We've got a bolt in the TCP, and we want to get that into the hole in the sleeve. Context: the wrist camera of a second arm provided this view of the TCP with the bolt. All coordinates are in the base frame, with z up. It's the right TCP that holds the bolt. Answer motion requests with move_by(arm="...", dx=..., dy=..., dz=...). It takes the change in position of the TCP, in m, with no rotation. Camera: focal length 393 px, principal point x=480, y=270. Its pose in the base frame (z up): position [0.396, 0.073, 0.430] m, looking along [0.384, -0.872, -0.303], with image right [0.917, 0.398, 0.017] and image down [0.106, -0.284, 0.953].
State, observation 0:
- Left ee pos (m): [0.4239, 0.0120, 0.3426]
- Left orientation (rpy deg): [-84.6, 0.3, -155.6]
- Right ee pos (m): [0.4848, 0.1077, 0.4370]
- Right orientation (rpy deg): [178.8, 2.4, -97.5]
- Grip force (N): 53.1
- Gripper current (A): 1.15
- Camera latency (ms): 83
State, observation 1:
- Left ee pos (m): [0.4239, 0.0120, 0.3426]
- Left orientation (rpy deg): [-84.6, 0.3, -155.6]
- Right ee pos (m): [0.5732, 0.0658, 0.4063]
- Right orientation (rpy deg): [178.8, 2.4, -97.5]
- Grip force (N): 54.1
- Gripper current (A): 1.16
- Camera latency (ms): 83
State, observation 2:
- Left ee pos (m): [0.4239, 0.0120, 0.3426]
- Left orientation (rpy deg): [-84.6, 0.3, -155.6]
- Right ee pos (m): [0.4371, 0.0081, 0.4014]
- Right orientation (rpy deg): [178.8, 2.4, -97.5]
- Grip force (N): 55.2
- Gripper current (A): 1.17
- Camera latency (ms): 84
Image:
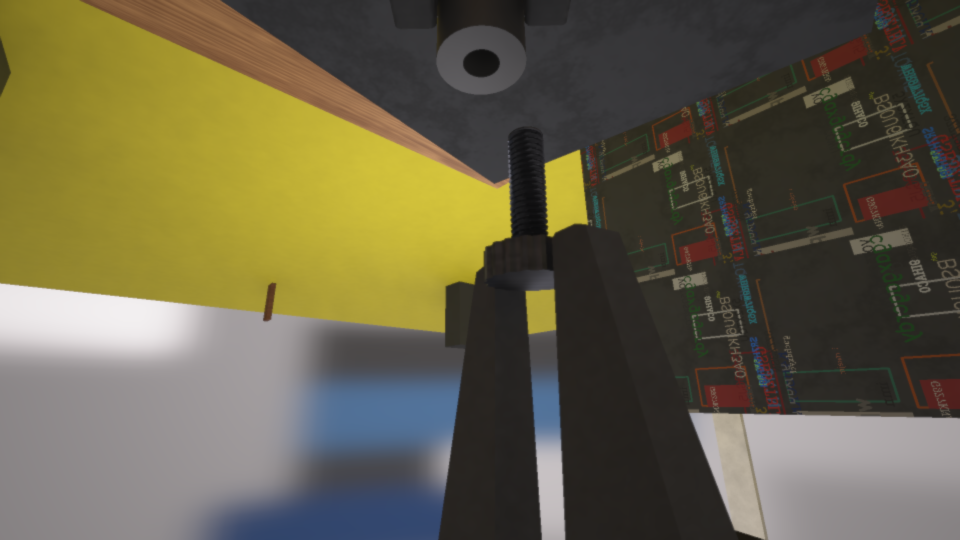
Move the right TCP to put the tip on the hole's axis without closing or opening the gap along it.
move_by(arm="right", dx=-0.0097, dy=-0.0015, dz=0.0001)

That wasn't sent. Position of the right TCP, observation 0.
[0.4848, 0.1077, 0.4370]
